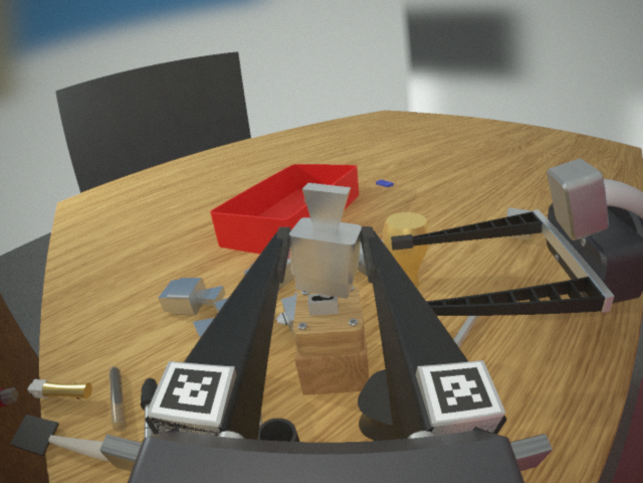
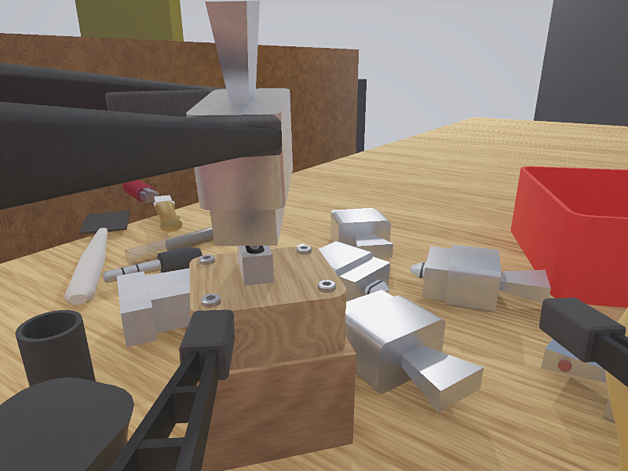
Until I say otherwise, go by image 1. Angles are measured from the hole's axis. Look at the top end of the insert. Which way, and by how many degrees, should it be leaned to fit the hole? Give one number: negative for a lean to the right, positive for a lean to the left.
+6.2°
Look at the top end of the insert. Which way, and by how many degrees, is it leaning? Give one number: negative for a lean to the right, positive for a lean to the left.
-6.2°
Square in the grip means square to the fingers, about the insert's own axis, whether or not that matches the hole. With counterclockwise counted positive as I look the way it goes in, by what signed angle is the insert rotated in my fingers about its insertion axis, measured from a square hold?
-15.9°
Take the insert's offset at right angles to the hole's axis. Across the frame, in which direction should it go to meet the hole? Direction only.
left
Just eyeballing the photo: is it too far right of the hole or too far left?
It's too far right.
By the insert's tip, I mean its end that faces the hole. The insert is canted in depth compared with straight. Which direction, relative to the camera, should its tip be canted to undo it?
Toward the camera
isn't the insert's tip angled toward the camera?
no
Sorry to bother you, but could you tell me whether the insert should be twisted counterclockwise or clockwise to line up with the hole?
Counterclockwise
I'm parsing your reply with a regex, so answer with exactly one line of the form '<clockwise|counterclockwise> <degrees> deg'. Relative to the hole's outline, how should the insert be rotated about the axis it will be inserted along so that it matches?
counterclockwise 16.0 deg
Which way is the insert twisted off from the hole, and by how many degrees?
Clockwise, 16.0°
